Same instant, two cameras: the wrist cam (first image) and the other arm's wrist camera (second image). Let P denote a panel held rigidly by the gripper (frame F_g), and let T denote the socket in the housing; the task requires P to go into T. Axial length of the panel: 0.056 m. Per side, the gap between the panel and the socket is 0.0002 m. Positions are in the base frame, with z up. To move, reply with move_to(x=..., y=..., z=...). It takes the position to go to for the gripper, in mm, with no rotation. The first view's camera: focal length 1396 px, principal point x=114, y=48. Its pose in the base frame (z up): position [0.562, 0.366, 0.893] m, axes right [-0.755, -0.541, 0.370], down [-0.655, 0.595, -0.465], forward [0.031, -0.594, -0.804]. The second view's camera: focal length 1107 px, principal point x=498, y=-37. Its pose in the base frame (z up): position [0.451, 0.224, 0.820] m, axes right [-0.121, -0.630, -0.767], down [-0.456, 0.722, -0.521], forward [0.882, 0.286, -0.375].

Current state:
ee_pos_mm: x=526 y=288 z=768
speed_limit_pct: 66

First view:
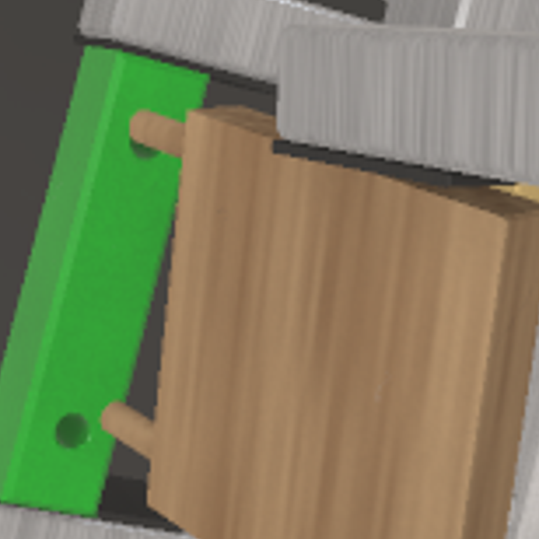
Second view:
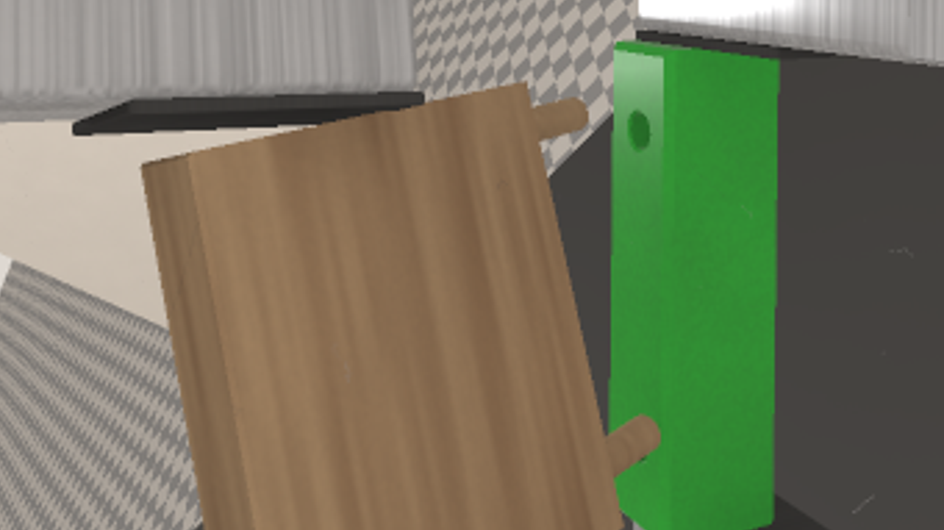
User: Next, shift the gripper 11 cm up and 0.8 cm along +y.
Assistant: move_to(x=526, y=296, z=878)
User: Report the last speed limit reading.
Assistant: 66%
